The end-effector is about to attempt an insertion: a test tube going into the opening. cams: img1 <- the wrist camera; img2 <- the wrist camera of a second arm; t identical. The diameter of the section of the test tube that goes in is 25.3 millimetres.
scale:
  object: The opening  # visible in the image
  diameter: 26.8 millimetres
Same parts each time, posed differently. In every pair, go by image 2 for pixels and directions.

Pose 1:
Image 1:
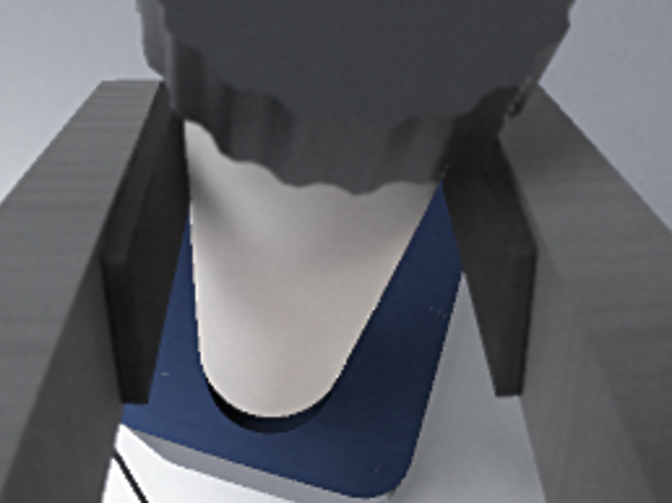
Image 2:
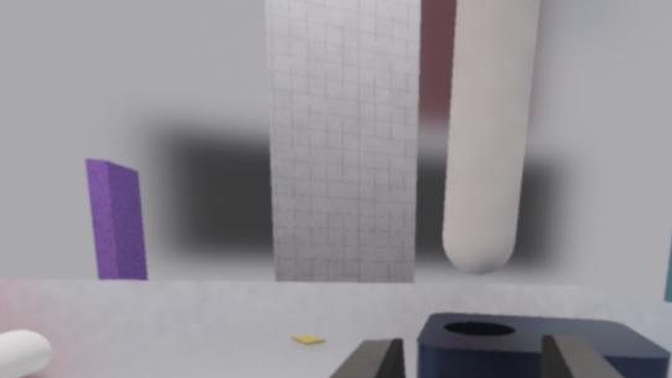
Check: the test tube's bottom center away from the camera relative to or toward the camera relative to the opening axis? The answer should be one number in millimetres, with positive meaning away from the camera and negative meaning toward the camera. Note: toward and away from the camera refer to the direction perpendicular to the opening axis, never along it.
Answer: -1.5
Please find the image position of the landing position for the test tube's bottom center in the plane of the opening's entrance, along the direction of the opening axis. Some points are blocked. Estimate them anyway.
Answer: x=473, y=328

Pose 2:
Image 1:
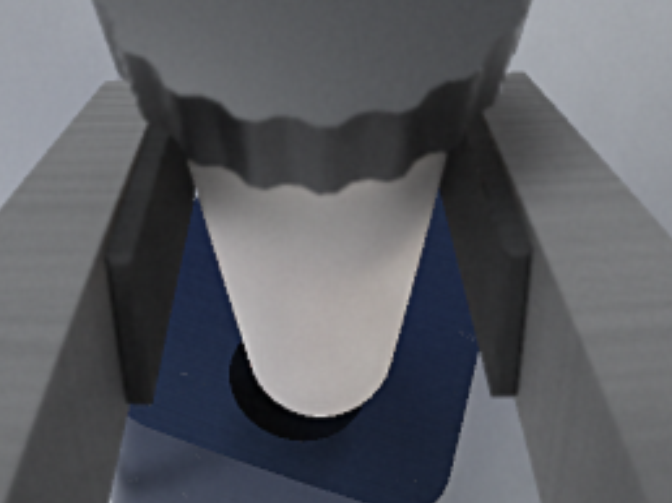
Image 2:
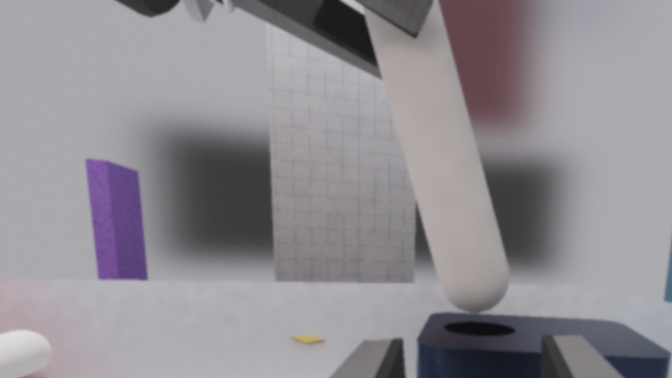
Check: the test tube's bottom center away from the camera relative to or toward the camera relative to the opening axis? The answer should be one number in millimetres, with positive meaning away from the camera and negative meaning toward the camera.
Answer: -2.8
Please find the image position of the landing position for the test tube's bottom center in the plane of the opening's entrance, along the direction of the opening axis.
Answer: x=482, y=330

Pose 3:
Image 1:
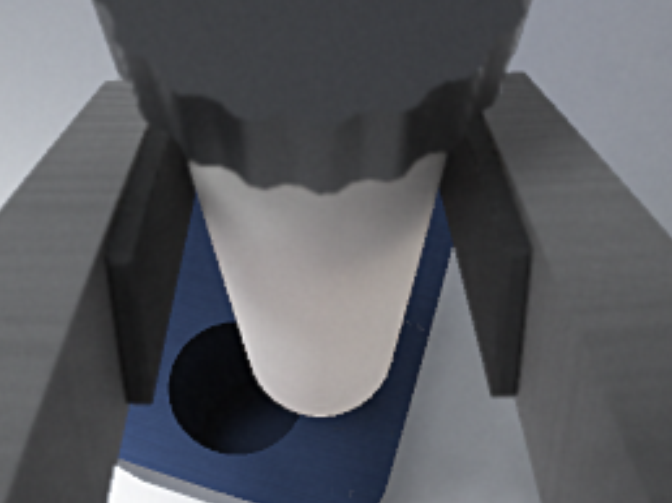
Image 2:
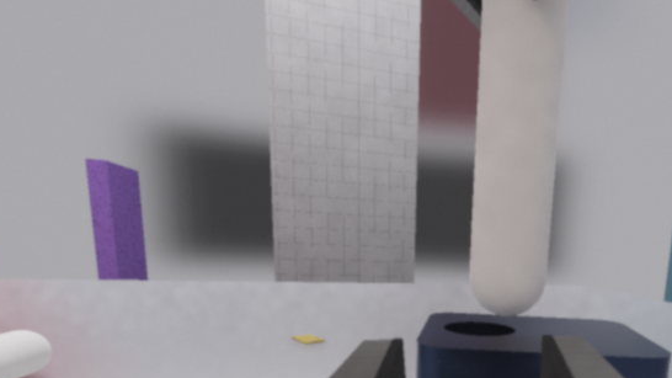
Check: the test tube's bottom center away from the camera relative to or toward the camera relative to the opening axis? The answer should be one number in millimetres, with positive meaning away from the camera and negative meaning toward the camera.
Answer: -14.2
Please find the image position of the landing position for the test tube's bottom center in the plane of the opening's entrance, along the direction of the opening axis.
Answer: x=503, y=337

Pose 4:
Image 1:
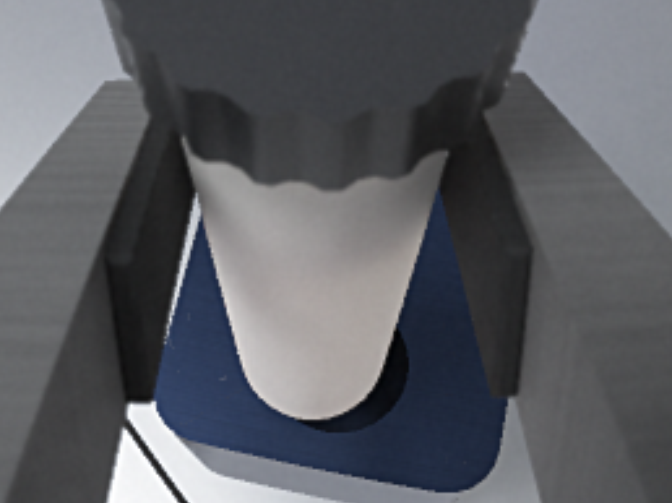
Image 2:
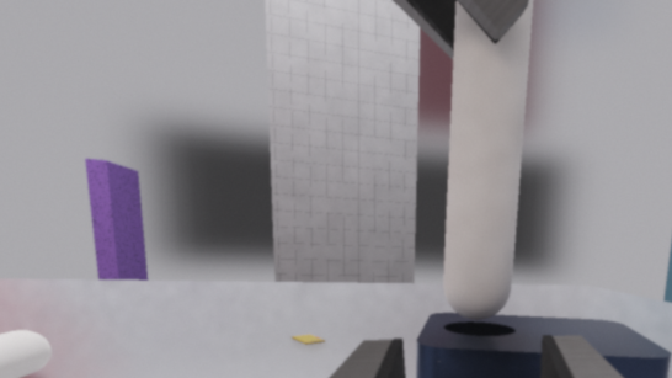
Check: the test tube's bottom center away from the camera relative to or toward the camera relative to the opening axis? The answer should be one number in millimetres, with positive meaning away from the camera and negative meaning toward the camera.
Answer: 4.6
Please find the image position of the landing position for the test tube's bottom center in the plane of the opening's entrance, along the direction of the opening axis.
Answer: x=475, y=325
